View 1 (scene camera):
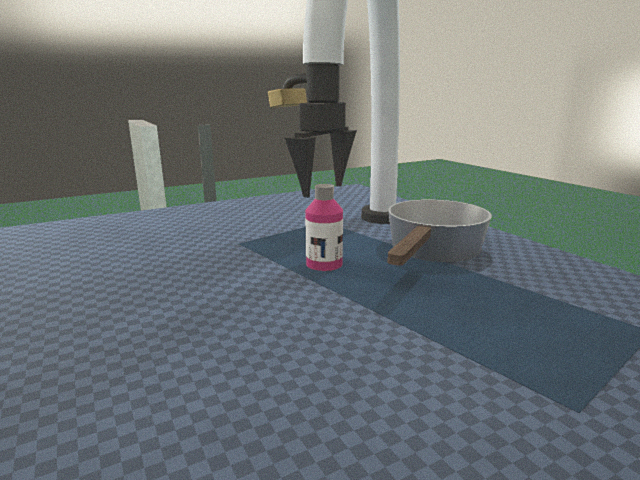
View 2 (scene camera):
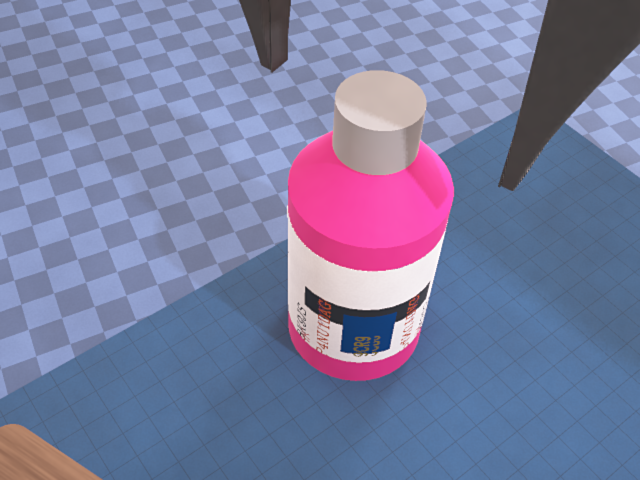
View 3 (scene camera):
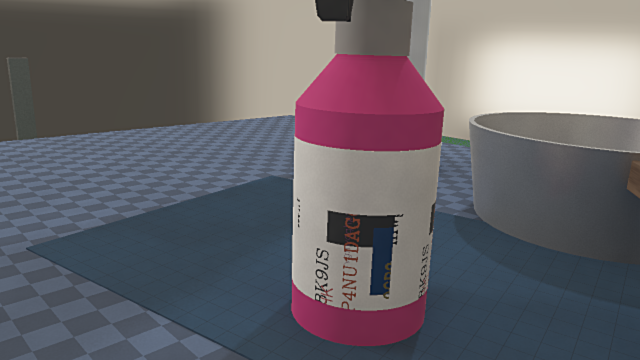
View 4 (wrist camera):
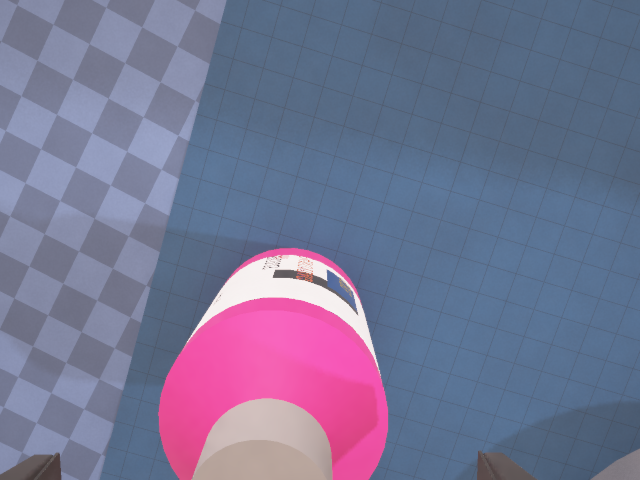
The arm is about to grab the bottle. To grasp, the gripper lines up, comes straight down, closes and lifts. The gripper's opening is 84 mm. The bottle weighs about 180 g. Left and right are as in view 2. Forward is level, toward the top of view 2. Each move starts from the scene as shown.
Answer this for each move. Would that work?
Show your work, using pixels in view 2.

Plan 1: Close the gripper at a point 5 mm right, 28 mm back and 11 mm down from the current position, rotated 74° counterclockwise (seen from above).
Open fingertips: (292, 275) and (499, 152)
Their height above the table: 104 mm
Way in: clear.
Between the pads: nothing. They close 7 mm to the side of it.
Answer: No

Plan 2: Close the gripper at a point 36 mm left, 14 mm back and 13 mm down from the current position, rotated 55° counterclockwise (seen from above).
Open fingertips: (135, 206) and (391, 149)
Their height above the table: 102 mm
Way in: a finger hits the bottle at (405, 108).
Answer: No

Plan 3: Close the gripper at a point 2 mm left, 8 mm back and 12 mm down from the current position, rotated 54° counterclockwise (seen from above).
Open fingertips: (248, 189) and (494, 138)
Their height above the table: 104 mm
Way in: clear.
The fingers overlap it by 21 mm from their tips.
Width at the pads: 27 mm
Once gripped, the pads press on it about 10° from head-on.
Weight: about 180 g
Center of mass: (363, 247), 6 mm horizontally from the middle of where it's gripped
The pads can hold that.
Answer: Yes

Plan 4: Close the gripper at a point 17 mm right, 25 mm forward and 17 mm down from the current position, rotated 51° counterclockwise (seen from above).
Open fingertips: (310, 126) and (533, 90)
Their height above the table: 99 mm
Way in: clear.
The fingers overlap it by 3 mm from their tips.
They meet a corner or a slope.
That's too steep for friction to hold.
Answer: No

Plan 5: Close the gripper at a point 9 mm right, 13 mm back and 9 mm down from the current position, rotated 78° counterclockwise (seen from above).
Open fingertips: (315, 238) and (499, 111)
Their height above the table: 106 mm
Way in: clear.
The fingers overlap it by 18 mm from their tips.
They meet a corner or a slope.
That's too steep for friction to hold.
Answer: No

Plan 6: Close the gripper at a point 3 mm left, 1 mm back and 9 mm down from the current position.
Open fingertips: (271, 90) and (488, 201)
Their height above the table: 106 mm
Way in: clear.
The fingers overlap it by 18 mm from their tips.
Width at the pads: 27 mm
Once gripped, the pads press on it head-on.
Weight: about 180 g
Center of mass: (363, 247), 1 mm horizontally from the middle of where it's gripped
The pads can hold that.
Answer: Yes
